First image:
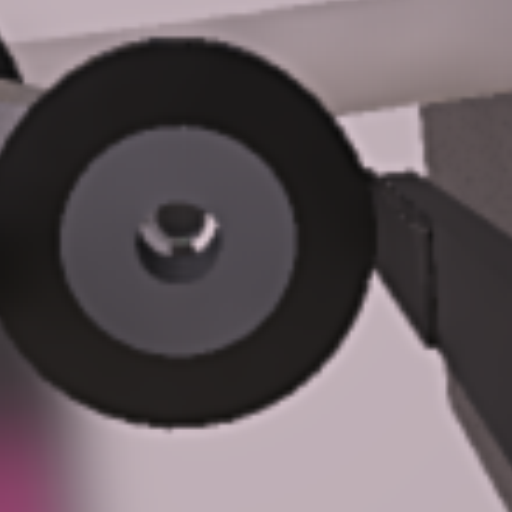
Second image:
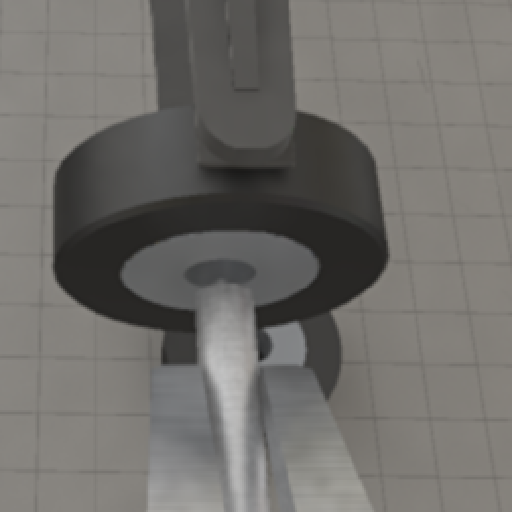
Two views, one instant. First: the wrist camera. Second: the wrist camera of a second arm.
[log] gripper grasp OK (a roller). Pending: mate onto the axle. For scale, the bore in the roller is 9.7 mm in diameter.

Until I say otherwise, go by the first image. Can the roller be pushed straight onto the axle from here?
Yes. It's lined up and straight, so slide it straight on.
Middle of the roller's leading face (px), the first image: [177, 218]
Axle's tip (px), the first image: [177, 217]
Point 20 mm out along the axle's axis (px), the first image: [179, 257]
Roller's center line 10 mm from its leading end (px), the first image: [178, 237]
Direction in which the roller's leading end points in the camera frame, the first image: [-0.01, -0.23, 0.97]
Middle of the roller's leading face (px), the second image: [219, 273]
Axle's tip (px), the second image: [223, 286]
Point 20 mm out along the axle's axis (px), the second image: [214, 156]
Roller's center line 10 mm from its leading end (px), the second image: [215, 207]
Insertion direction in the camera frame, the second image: [0.00, 0.83, -0.56]
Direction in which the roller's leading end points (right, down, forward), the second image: [0.00, 0.83, -0.55]
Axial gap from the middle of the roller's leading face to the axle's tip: 1.9 mm
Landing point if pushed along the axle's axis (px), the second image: [220, 286]
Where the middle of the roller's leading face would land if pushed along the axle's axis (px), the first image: [177, 215]
